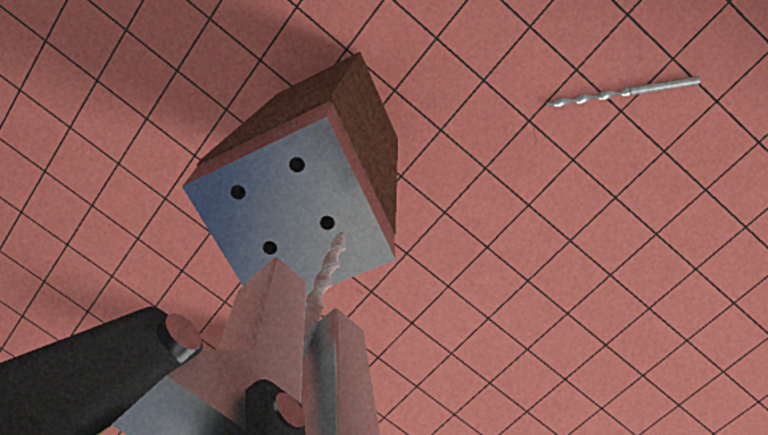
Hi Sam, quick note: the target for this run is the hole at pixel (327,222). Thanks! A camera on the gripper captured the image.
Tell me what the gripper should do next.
Tilt the held part's rear end 6 deg right, pivoting on its leading end. Shift the held part 3.7 mm left and 4.5 mm to the far side. Then guide it straight in.

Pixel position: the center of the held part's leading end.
[341, 239]

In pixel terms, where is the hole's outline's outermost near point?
[328, 215]

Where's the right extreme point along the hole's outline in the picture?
[334, 224]

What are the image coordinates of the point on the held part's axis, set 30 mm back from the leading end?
[315, 302]

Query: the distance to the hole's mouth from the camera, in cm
16.4 cm

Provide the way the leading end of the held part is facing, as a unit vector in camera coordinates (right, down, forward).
[0.18, -0.47, 0.87]

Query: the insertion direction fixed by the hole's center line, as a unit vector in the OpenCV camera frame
[0.07, -0.50, 0.86]

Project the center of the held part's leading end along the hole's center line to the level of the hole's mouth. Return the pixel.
[344, 208]

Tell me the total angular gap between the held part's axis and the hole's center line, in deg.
6 deg
